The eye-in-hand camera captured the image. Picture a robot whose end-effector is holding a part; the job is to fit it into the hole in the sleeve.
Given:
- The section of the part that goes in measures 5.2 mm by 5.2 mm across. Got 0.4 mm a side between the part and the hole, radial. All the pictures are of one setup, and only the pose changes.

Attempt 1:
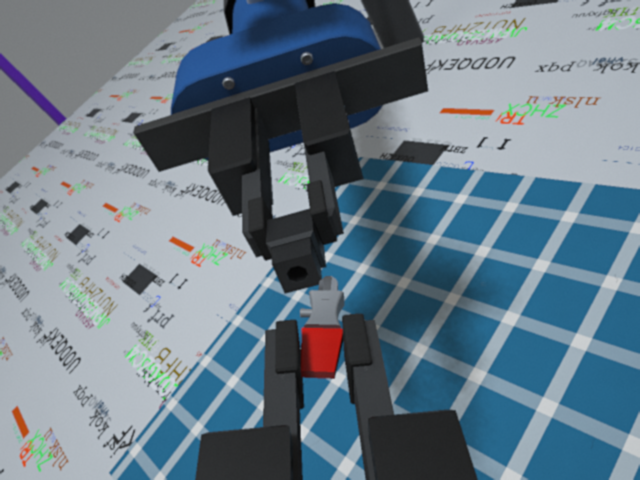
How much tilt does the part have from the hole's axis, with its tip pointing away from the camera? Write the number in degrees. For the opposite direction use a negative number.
-2.9
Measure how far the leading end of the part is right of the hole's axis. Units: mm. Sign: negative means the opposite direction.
9.2
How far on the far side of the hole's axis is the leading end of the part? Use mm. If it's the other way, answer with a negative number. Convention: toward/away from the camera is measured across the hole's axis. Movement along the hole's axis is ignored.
-2.9

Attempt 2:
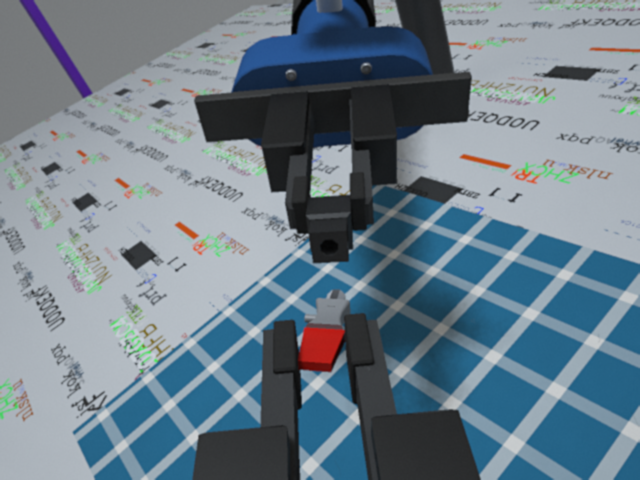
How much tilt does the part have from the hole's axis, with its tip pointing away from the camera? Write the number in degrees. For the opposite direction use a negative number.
6.7
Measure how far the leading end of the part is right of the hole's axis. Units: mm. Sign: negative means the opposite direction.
3.2
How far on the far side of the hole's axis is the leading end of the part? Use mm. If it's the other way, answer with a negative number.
0.2

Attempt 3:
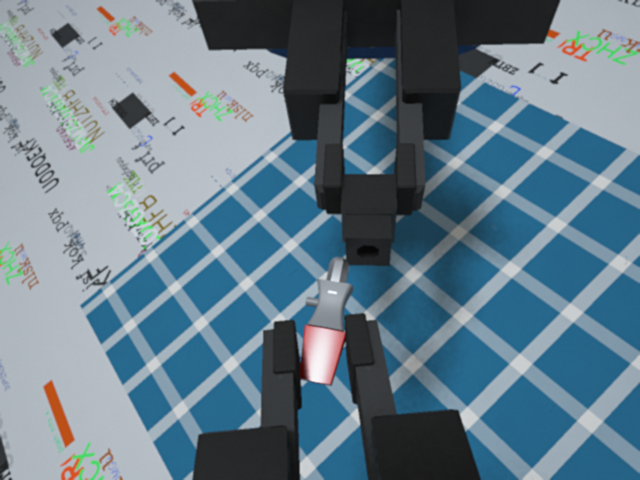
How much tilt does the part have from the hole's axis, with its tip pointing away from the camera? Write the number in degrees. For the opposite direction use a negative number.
-14.9
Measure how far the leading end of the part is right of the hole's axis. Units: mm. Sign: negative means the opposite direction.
-7.4
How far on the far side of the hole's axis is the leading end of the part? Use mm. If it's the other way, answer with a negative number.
0.2
